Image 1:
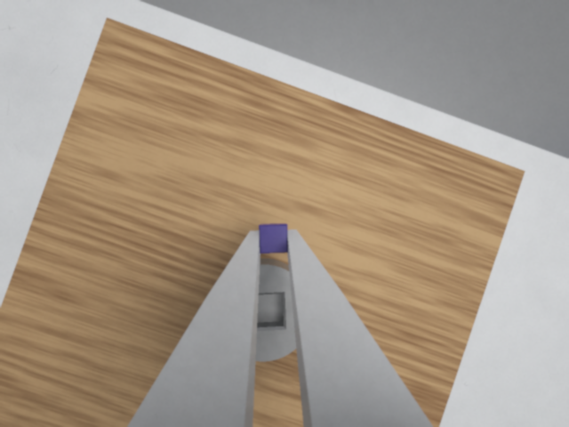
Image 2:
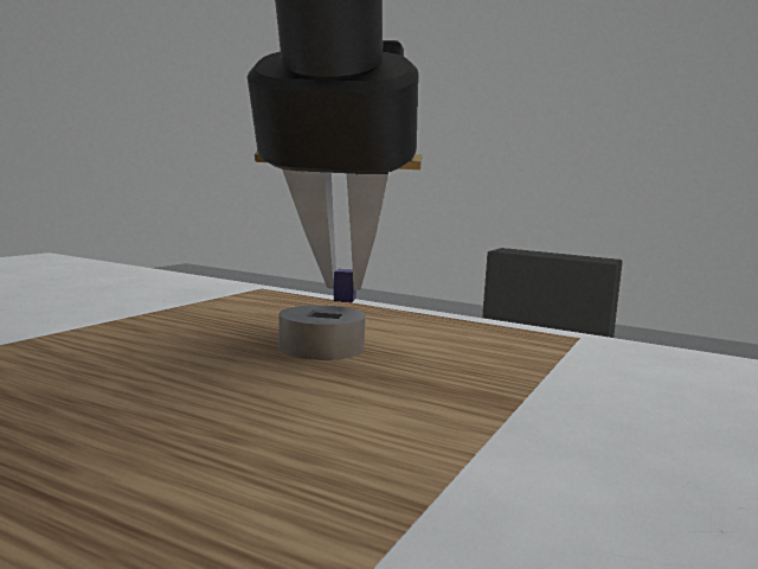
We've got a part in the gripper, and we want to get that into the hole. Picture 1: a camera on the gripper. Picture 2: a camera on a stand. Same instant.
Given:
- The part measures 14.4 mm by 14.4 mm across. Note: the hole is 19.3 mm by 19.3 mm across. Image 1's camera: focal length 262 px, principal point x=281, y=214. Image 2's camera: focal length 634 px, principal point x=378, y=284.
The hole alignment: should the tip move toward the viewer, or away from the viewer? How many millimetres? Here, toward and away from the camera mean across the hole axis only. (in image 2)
43 mm toward
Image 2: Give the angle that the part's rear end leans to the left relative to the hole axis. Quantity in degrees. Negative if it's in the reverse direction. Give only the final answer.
0
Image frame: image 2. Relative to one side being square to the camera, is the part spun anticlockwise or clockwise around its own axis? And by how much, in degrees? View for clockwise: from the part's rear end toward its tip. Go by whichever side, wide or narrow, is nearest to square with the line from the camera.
Hard to tell from this view: somewhere between 18 degrees clockwise and 11 degrees anticlockwise. I'd look again from closer, or from another side.
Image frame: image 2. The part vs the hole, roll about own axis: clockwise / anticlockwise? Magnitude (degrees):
1 degree clockwise
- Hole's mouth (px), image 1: x=266, y=311
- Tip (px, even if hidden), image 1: x=273, y=235
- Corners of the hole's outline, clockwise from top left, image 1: x=249, y=296, x=282, y=294, x=283, y=327, x=251, y=329
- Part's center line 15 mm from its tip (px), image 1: x=273, y=237
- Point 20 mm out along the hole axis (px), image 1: x=265, y=326
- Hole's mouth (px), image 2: x=325, y=314
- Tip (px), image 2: x=344, y=300
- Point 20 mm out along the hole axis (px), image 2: x=326, y=284
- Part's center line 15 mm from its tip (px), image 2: x=345, y=280
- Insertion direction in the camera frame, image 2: [-0.05, 0.98, 0.17]
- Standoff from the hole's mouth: 1 mm
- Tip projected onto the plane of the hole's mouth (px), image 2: x=344, y=301
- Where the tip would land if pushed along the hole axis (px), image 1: x=273, y=235
